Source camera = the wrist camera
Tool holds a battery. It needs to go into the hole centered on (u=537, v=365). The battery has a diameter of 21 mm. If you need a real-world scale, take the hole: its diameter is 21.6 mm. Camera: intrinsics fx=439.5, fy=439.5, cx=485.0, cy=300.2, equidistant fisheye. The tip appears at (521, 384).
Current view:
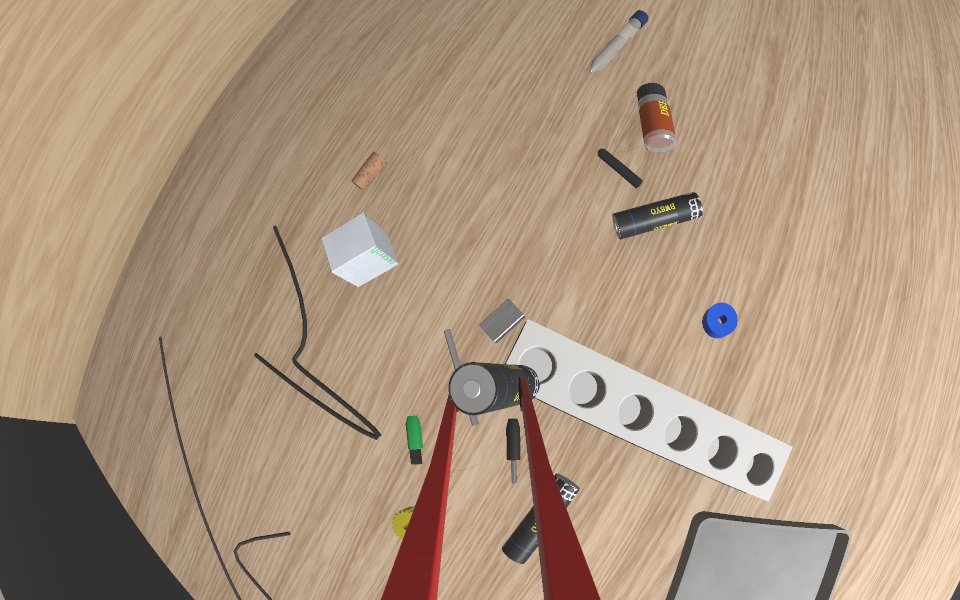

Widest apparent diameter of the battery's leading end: 39 px
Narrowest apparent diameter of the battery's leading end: 37 px
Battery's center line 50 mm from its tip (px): (489, 387)
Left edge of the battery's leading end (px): (502, 384)
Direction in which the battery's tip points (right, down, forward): [0.35, 0.15, 0.92]
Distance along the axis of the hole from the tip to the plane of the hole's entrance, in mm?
Hard to tell from nearly end-on: about 11 to 38 mm. A look from the side would settle it.
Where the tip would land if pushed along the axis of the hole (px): (520, 383)
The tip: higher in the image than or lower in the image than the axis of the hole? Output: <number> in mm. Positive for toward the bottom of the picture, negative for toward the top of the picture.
+11
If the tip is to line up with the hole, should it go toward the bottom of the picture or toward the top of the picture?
Up
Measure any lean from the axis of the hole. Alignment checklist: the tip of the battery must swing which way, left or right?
left
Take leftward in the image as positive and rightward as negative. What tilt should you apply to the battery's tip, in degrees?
16.1°
